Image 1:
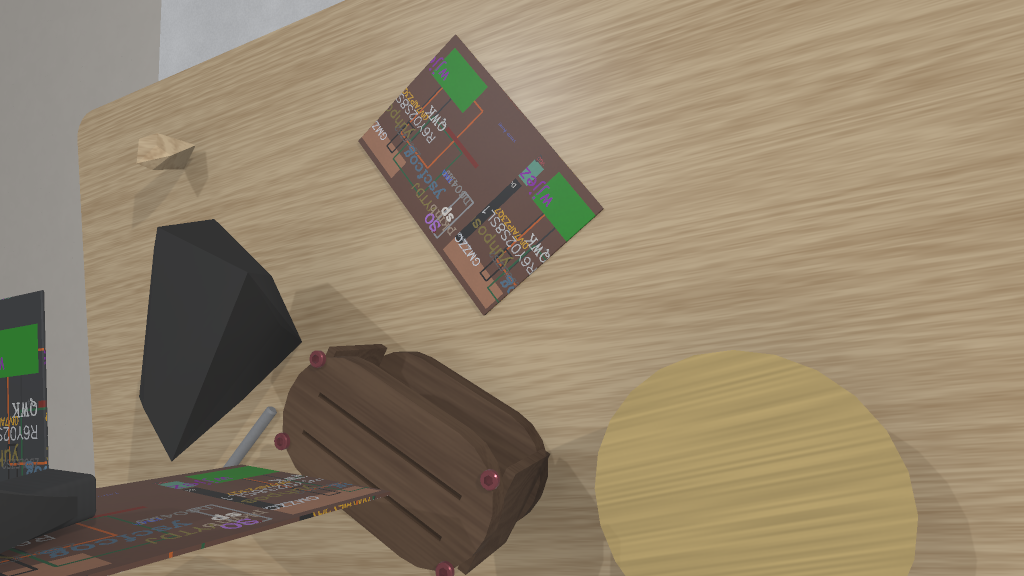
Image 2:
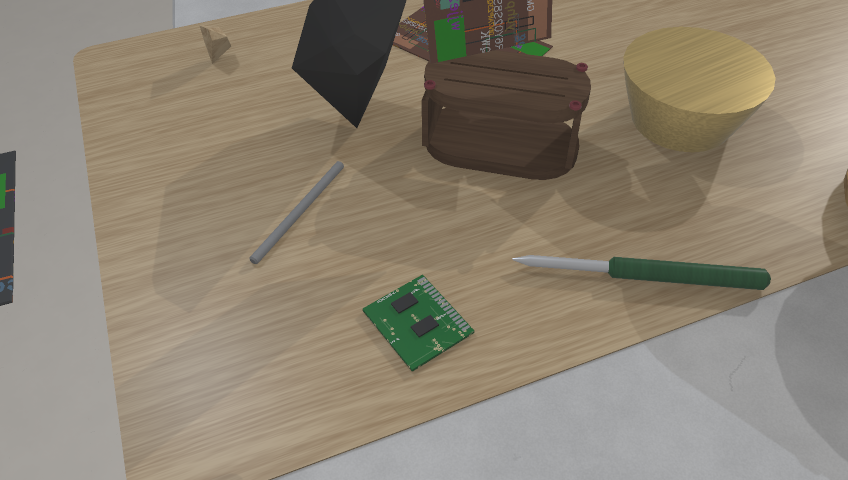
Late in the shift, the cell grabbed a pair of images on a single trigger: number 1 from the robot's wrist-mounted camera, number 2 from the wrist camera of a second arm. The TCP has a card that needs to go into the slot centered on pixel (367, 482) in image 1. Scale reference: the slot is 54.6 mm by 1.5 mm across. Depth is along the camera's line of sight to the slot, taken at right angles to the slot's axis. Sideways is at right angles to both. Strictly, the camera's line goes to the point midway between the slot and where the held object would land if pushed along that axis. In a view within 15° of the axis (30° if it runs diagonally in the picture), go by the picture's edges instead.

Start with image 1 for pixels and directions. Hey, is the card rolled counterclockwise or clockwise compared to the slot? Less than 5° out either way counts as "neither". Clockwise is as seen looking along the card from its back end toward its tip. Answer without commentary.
counterclockwise
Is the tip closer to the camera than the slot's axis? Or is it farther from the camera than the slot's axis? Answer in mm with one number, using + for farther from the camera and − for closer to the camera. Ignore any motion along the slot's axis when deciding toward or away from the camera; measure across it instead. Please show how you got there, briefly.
Image 1: tip at (310, 478), slot at (367, 482)
Image 2: tip at (491, 50), slot at (503, 87)
Let g be the gap along the axis, d the offset away from image 1's camera, and s the offset downward in image 1
s ≈ -6.2 mm
In image 1 it looks 13.4 mm out along the axis: 0.63 g + 0.78 d + 0.02 s = 13.4
In image 2 it looks 15.2 mm out along the axis: 0.8 g - 0.4 d - 0.44 s = 15.2
Solving: g = 17.3 mm, d = 3.4 mm
Final answer: +3.4
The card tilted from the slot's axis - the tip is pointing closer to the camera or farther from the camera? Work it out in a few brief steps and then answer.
Tip at (310, 478)
50 mm back along its center line: (113, 520)
If it were straight, that would be at (124, 540)
The difference has a component of 8.8 px farther from the camera
At about 3.52 px/mm, that's 8.8 / 3.52 = 2.5 mm
Its back end leans asin(2.5 / 50) = 3° that way, so its tip points closer to the camera
Final answer: closer
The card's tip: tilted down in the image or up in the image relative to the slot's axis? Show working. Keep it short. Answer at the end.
Tip at (310, 478)
50 mm back along its center line: (113, 520)
If it were straight, that would be at (124, 540)
The difference has a component of 23.7 px up in the image
At about 5.35 px/mm, that's 23.7 / 5.35 = 4.4 mm
Its back end leans asin(4.4 / 50) = 5° that way, so its tip points down in the image
Final answer: down
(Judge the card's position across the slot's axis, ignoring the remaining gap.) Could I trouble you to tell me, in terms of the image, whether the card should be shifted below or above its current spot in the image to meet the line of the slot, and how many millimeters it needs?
Below, 6.2 mm
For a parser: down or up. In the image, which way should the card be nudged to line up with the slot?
down
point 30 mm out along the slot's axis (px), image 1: (290, 512)
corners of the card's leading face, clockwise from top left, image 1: (245, 464), (386, 490), (386, 494), (245, 468)
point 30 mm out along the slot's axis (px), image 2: (508, 28)
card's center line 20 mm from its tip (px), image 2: (489, 7)
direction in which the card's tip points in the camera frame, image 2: [0.10, 0.69, 0.72]
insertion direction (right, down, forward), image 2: [0.01, 0.66, 0.75]
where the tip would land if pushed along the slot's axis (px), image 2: (488, 83)
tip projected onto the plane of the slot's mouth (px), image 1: (352, 464)
